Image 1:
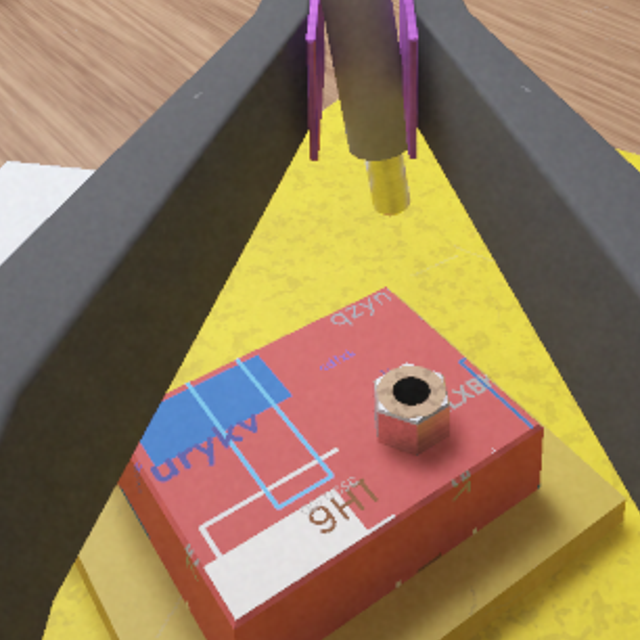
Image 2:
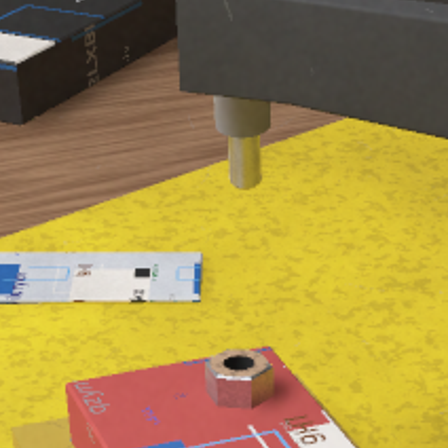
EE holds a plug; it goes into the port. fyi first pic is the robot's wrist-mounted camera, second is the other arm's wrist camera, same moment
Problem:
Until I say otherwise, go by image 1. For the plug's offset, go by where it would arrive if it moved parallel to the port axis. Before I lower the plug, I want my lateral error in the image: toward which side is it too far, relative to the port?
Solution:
The left.

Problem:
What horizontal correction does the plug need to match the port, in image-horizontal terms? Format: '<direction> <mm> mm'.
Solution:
right 3 mm

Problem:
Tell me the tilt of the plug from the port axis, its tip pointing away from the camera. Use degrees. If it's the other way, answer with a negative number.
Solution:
+1.0

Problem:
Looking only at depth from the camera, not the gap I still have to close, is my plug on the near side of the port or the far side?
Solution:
It's on the near side.

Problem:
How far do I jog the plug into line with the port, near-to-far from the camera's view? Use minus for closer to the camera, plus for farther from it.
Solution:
+3 mm

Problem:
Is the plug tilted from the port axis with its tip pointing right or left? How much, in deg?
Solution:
Right, 8.3°

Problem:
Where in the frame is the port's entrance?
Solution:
[411, 391]

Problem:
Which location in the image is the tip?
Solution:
[392, 207]

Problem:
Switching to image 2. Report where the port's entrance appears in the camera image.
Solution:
[238, 363]

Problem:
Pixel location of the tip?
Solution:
[246, 184]

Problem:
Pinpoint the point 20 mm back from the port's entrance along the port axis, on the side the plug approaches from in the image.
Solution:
[236, 263]

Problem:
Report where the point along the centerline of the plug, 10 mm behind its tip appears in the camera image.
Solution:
[243, 129]

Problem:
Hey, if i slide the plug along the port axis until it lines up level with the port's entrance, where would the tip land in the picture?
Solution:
[249, 372]

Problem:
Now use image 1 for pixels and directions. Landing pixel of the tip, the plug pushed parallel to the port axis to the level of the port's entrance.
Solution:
[392, 405]

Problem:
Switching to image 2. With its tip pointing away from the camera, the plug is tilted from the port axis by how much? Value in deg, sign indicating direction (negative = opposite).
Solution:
+8.2

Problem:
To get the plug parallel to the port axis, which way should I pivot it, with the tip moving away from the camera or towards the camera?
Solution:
Towards
